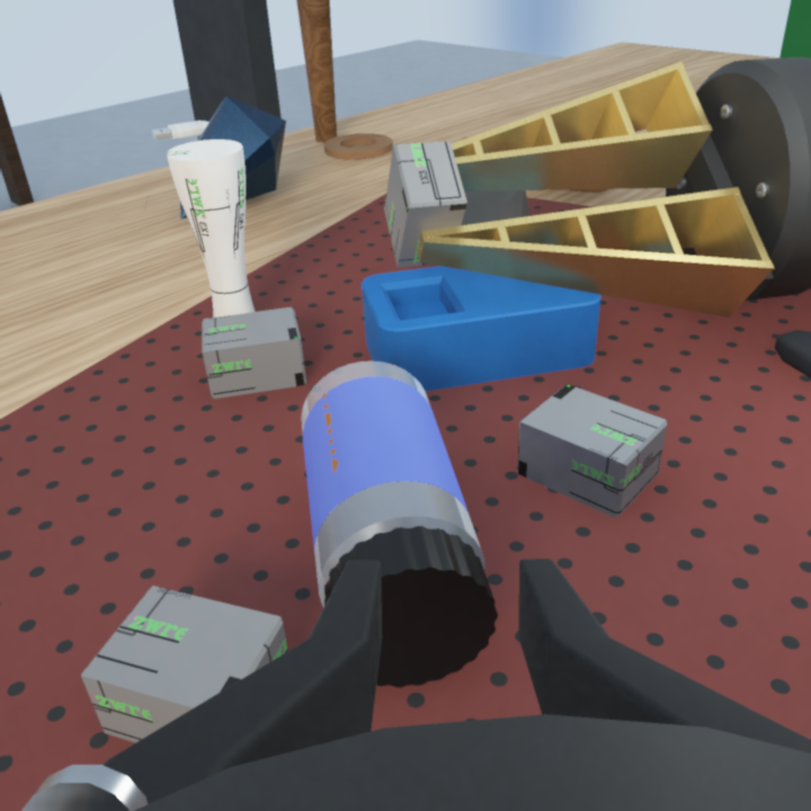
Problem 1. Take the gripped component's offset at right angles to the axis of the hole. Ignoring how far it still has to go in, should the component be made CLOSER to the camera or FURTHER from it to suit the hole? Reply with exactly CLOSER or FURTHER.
CLOSER

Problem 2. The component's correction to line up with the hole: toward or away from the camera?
Toward

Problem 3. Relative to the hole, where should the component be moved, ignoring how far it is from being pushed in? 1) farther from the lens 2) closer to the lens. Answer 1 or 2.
2

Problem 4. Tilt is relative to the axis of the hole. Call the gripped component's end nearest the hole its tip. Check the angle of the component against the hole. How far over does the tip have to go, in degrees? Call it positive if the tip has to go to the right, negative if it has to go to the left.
+9°

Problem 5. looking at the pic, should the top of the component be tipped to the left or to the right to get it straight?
left

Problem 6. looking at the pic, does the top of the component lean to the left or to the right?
right

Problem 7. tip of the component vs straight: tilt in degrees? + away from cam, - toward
+32°

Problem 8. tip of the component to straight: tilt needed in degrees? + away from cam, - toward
-32°

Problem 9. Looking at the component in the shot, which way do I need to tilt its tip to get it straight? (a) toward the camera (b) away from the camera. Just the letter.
a

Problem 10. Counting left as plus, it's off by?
0.8 mm
